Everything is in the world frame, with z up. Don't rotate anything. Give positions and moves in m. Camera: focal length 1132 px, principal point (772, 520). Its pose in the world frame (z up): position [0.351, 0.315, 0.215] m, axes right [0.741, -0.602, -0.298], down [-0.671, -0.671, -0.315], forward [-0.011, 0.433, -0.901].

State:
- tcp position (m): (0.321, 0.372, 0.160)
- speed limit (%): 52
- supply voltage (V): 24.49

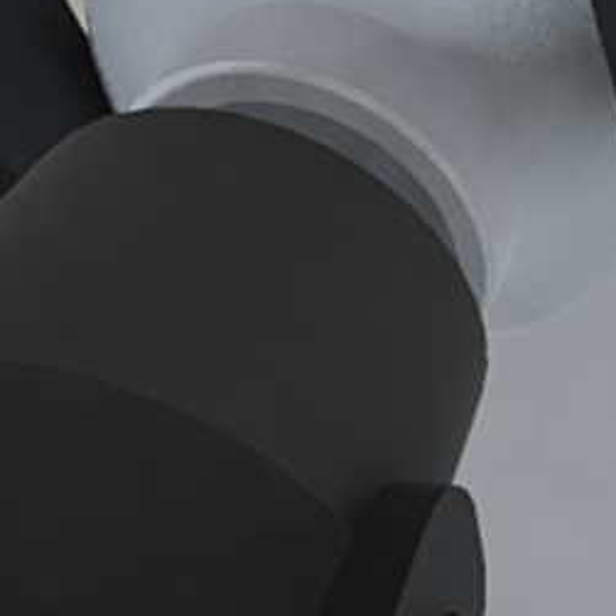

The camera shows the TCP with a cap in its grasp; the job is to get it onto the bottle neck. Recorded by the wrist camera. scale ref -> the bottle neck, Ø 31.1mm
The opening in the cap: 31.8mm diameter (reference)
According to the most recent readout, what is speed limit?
52%

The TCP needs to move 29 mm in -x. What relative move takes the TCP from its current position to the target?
(-0.029, 0.000, 0.000)

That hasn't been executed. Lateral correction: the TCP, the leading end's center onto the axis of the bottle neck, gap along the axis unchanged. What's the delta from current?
(0.000, 0.000, 0.000)
